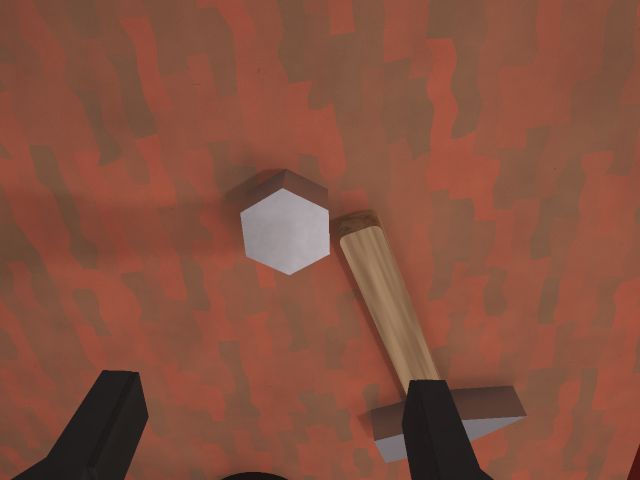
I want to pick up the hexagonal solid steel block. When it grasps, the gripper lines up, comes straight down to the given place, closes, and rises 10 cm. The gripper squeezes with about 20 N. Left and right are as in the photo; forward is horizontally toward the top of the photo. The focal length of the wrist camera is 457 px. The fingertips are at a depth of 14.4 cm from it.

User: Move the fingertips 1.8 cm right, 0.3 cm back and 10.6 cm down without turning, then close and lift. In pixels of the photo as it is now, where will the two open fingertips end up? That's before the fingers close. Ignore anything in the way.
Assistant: (248, 236) and (406, 241)

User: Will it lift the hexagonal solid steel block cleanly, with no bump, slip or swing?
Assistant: No

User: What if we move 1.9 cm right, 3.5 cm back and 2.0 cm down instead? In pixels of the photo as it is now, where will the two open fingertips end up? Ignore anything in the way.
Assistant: (227, 416) and (436, 422)

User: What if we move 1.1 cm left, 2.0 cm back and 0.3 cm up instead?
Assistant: (121, 444) and (369, 451)

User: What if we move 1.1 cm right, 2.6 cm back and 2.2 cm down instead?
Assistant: (206, 396) and (418, 402)

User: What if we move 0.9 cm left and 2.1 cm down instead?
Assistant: (140, 346) and (371, 353)

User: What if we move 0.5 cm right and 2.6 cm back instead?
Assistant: (172, 447) and (411, 454)

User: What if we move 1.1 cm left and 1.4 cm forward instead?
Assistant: (97, 361) and (372, 369)
